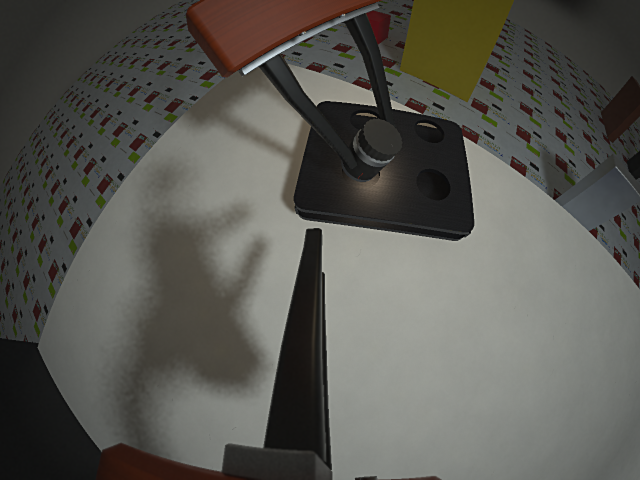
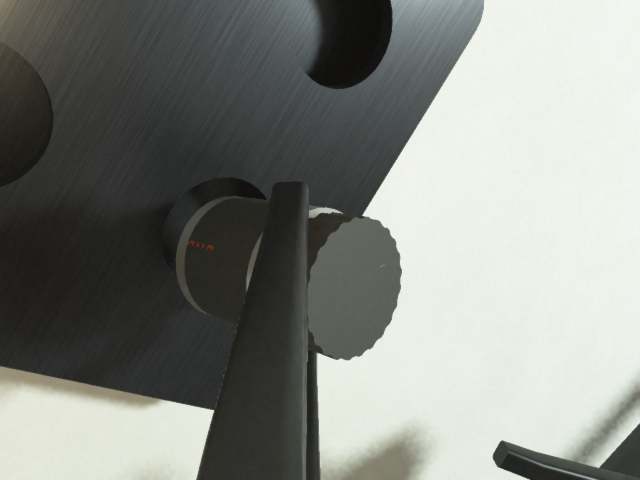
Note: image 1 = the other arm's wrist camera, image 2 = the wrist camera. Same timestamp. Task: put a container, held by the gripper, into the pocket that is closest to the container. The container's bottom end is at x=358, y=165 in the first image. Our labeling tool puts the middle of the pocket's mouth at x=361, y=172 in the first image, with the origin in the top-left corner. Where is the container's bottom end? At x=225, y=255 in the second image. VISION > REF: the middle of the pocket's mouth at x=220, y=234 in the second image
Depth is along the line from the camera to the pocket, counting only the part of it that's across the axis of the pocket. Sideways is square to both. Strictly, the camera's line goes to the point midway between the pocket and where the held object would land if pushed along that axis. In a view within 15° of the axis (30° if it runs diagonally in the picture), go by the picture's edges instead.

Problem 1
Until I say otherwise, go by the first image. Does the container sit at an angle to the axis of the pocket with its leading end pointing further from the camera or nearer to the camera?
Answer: further
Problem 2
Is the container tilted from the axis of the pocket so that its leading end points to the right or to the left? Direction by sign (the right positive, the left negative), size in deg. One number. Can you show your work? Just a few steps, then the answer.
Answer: Leading end at x=358, y=165
50 mm back along its center line: x=379, y=140
If it were straight, that would be at x=362, y=133
The difference has a component of 17.7 px to the right
At about 1.14 px/mm, that's 17.7 / 1.14 = 15.5 mm
Its rear end leans asin(15.5 / 50) = 18° that way, so its leading end points to the left
Answer: -18
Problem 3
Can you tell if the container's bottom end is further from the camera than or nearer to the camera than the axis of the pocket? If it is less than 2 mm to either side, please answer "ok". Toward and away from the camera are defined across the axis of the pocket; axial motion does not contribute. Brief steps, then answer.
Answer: The first image: leading end at x=358, y=165, pocket at x=361, y=172
The second image: leading end at x=225, y=255, pocket at x=220, y=234
Let g be the gap along the axis, d the offset away from the first image's camera, and s the offset to the right in the first image
s ≈ -3.9 mm
In the first image it looks 6.5 mm out along the axis: 0.57 g + 0.82 d + 0.01 s = 6.5
In the second image it looks 6.2 mm out along the axis: 0.54 g - 0.82 d - 0.2 s = 6.2
Solving: g = 10.8 mm, d = 0.5 mm
Answer: ok
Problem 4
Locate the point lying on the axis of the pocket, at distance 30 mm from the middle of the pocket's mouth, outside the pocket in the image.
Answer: x=363, y=155
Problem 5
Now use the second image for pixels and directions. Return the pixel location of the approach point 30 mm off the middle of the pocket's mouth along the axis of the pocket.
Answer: x=259, y=271
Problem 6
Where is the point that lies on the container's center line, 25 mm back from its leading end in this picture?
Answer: x=275, y=268
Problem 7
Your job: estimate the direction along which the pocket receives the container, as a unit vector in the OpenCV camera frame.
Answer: [-0.53, -0.38, 0.76]
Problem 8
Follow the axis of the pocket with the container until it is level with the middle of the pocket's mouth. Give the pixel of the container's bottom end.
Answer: x=213, y=243
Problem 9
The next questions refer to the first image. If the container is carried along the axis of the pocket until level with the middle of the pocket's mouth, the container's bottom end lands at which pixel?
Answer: x=357, y=171
